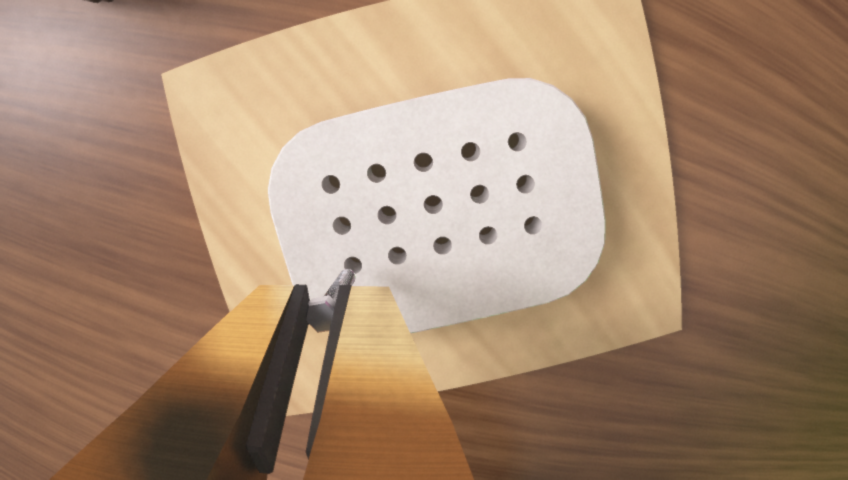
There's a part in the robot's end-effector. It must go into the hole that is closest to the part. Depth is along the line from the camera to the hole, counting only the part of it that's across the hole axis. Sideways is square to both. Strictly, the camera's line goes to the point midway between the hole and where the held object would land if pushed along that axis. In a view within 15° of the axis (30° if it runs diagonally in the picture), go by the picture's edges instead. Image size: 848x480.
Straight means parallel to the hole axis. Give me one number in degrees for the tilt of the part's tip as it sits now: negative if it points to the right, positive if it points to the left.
-3.3°
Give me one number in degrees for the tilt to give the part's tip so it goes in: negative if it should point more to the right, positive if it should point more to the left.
+3.3°
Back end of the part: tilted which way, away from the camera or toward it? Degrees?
Away from the camera, 1.6°
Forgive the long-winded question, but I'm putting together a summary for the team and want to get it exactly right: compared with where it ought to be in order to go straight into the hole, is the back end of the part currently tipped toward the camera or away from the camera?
Away
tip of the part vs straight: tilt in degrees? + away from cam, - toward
-1.6°
